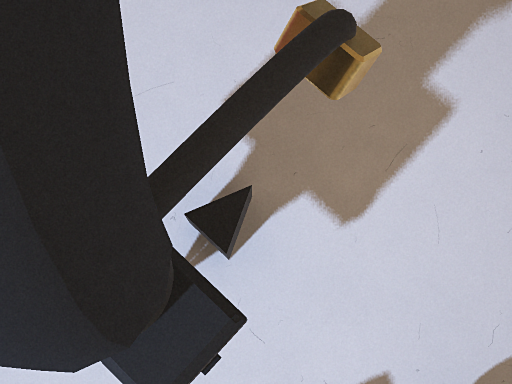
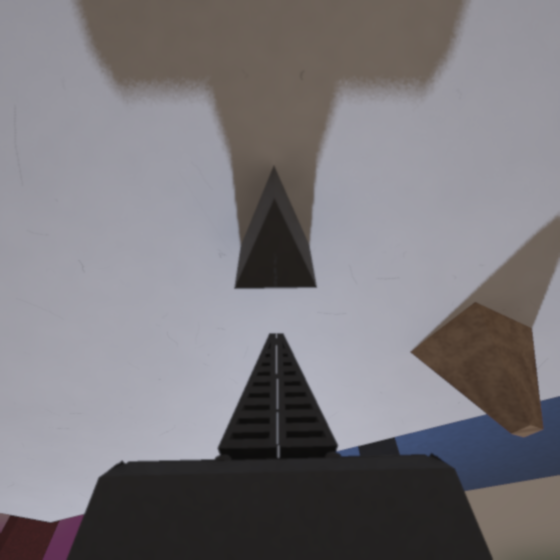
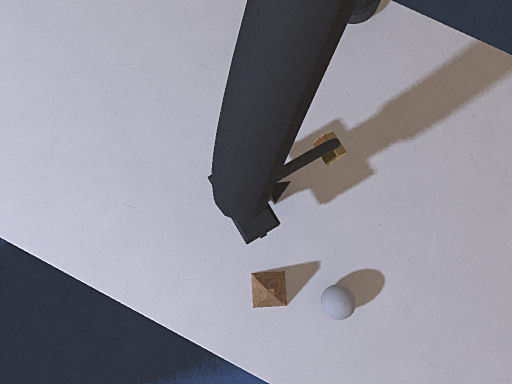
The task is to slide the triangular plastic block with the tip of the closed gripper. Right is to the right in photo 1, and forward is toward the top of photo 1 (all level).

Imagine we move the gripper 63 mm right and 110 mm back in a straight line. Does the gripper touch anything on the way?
Yes
